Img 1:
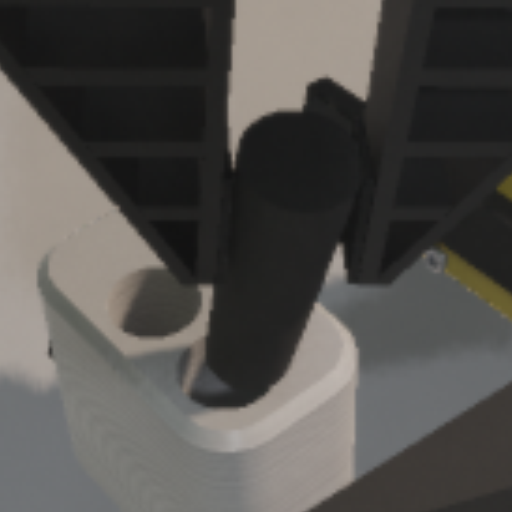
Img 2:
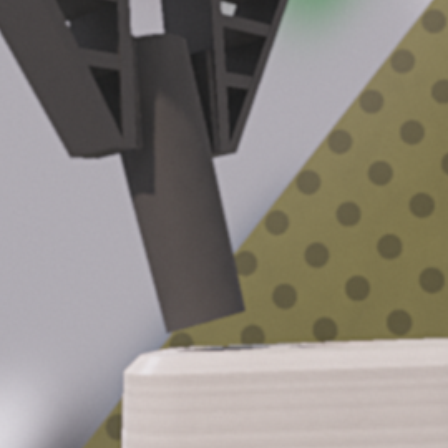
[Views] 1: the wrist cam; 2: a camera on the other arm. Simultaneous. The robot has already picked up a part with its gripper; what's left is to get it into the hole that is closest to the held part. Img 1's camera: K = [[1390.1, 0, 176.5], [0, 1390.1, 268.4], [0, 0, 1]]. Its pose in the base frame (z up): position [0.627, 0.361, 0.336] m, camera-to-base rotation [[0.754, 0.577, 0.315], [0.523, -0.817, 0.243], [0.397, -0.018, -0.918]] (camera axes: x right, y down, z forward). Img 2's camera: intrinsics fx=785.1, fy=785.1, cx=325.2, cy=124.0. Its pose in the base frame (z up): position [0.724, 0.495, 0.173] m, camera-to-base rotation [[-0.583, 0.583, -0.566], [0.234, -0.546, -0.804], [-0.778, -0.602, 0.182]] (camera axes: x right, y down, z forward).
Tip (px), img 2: [206, 322]

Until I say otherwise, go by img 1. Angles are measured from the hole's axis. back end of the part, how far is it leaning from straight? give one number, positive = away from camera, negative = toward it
-10°

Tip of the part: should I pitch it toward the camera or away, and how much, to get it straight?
Toward, 10°
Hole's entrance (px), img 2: [223, 349]
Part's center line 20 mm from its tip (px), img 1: [273, 259]
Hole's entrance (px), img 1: [226, 369]

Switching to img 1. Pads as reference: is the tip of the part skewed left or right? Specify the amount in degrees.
4 degrees left
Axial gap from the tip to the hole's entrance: 3.5 mm
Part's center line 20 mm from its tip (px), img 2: [170, 173]
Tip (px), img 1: [248, 352]
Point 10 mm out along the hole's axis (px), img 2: [223, 270]
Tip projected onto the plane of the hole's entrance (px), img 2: [206, 350]
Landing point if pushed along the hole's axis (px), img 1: [249, 370]
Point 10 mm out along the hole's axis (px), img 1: [222, 315]

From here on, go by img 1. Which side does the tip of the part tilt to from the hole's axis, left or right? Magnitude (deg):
9 degrees left

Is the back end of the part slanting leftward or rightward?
It slants rightward.
